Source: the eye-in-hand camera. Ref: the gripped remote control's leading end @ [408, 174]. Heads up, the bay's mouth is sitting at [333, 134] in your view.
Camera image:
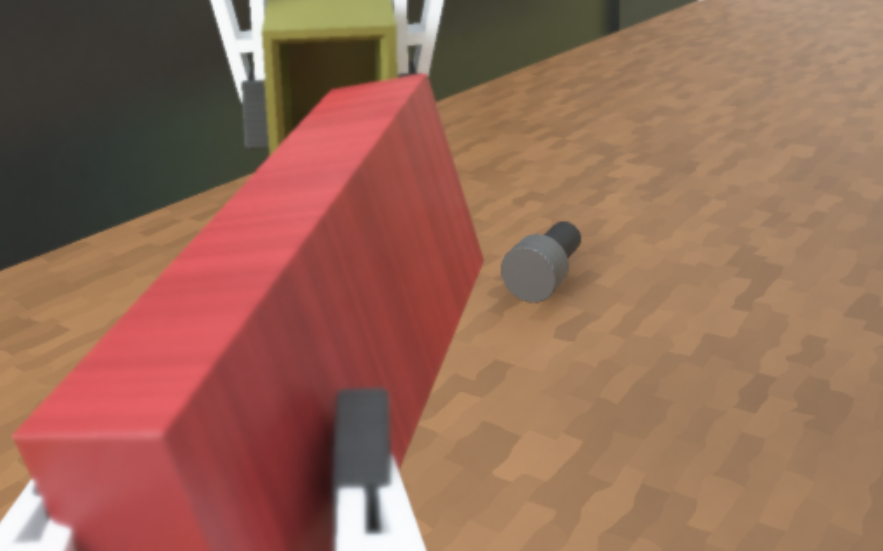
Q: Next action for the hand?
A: Swing the gripped remote control's tail end 21.3° to the right, pivoting on its tip. Roll it 16.3° clockwise, as seen from its tail end. Shift the gripped remote control 14.1 mm to the left and 2.1 mm nearer to the camera. Then guide it straight in.
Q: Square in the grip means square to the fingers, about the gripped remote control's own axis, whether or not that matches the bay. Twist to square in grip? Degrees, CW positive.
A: +16.4°
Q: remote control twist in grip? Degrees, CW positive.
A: -16.4°
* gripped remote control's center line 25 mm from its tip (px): [365, 243]
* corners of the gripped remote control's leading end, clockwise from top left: [331, 89], [426, 72], [484, 259], [391, 268]
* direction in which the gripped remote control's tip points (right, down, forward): [0.33, -0.34, 0.88]
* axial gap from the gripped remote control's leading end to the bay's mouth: 16.6 mm
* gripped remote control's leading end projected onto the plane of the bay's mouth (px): [402, 137]
